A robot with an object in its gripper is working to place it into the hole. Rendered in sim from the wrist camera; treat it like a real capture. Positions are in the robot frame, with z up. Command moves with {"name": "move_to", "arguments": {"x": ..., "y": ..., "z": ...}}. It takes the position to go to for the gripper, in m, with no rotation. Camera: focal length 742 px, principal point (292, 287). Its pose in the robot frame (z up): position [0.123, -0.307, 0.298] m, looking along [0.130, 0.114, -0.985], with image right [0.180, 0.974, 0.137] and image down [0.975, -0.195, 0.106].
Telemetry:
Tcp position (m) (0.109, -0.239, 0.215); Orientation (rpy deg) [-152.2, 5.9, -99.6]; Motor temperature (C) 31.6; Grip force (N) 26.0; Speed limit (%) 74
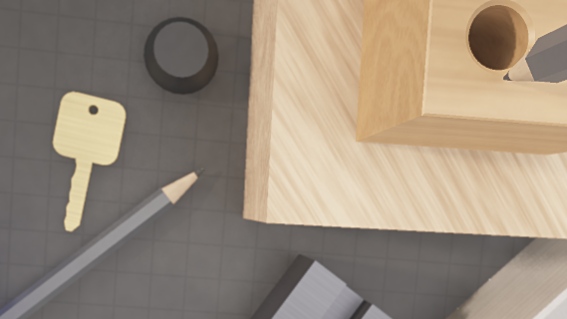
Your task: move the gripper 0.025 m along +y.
{"name": "move_to", "arguments": {"x": 0.109, "y": -0.214, "z": 0.215}}
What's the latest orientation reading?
[-152.2, 5.9, -99.6]
